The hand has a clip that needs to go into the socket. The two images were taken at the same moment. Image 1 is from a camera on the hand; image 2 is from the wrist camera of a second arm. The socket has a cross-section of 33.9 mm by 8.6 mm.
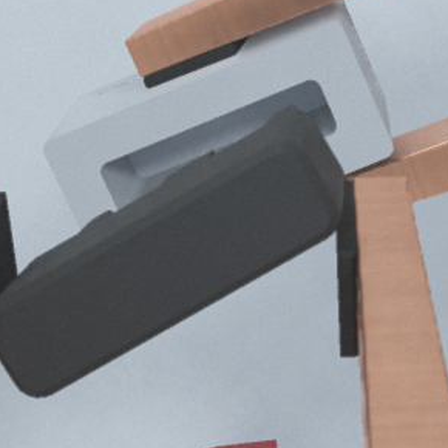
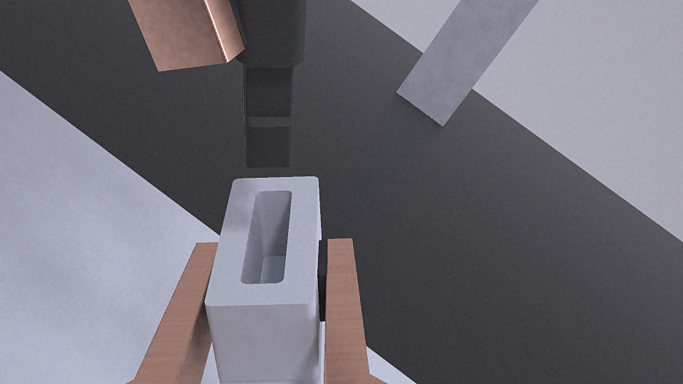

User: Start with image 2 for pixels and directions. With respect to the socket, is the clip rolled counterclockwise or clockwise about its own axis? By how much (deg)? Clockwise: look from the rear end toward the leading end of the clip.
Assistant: 8° counterclockwise
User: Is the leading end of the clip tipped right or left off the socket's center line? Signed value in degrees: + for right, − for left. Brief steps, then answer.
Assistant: Leading end at x=264, y=128
20 mm back along its center line: x=265, y=28
If it were straight, that would be at x=254, y=28
The difference has a component of 10.5 px right
At about 5.62 px/mm, that's 10.5 / 5.62 = 1.9 mm
Its rear end leans asin(1.9 / 20) = 5° that way, so its leading end points left
Answer: -5
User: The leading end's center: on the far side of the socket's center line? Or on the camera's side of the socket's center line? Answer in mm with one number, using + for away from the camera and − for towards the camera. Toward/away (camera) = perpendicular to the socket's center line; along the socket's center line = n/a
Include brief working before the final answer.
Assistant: Image 2: leading end at x=264, y=128, socket at x=268, y=232
Image 1: leading end at x=207, y=189, socket at x=218, y=148
Let g be the gap along the axis, d the offset away from image 2's camera, and s the offset to the right in image 2
s ≈ 1.4 mm
In image 2 it looks 20.3 mm out along the axis: 0.81 g + 0.58 d = 20.3
In image 1 it looks 0.0 mm across the axis (right is positive): -0.69 d - 0.73 s = 0.0
Solving: g = 26.1 mm, d = -1.5 mm
Answer: -1.5
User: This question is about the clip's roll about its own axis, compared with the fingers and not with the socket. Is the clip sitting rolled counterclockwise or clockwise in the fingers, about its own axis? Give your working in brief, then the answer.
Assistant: Across its leading end, its midline runs from x=244, y=128 to x=285, y=128
Square in the fingers, that would run from x=246, y=124 to x=283, y=132
So it's rolled about 29° counterclockwise
Answer: Counterclockwise
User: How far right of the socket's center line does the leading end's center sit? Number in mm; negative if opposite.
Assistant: 1.4
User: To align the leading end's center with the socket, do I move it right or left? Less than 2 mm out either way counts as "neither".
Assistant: neither
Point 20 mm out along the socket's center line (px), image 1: x=206, y=190
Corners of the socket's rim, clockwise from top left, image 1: x=97, y=166, x=316, y=76, x=340, y=131, x=122, y=219
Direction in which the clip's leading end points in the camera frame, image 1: [0.03, -0.14, 0.99]
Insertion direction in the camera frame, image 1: [-0.01, -0.22, 0.97]
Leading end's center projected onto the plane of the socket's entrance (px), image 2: x=275, y=236
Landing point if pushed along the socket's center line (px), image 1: x=222, y=135
